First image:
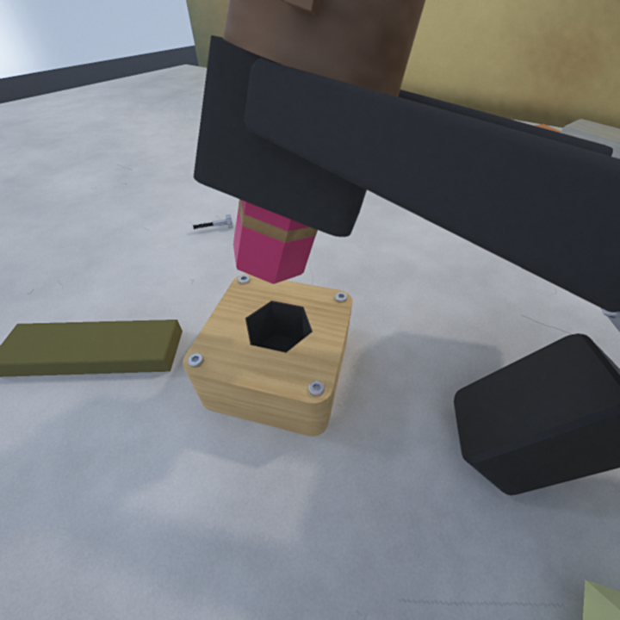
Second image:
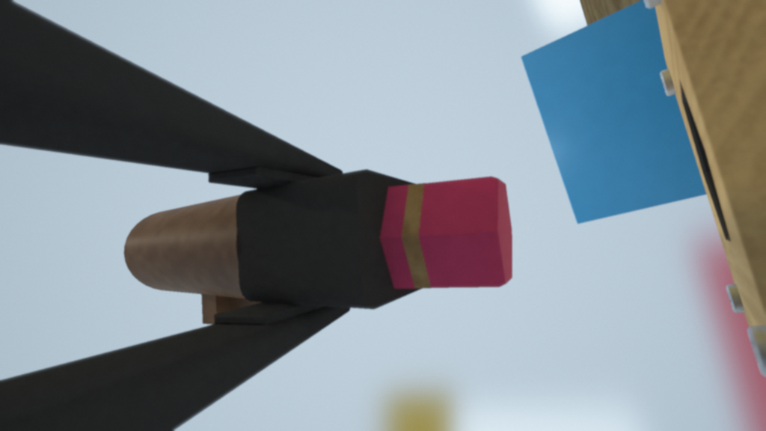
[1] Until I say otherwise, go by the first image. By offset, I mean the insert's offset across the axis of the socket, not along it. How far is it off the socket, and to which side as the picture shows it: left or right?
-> 1.5 mm to the left
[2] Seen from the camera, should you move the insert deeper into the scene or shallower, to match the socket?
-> Deeper
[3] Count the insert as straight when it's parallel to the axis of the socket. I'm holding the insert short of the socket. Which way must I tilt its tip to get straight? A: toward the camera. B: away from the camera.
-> B
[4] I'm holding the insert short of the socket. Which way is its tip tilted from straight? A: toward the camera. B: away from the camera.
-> A
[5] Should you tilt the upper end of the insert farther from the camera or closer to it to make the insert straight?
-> closer
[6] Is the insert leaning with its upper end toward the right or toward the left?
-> Its upper end is leaning toward the right.
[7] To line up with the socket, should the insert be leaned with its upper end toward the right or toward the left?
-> Its upper end should be leaned toward the left.
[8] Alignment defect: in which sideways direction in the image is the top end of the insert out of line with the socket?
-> Right
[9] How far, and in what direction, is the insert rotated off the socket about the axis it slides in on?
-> 2.2 degrees clockwise
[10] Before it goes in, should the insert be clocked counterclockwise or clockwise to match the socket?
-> counterclockwise
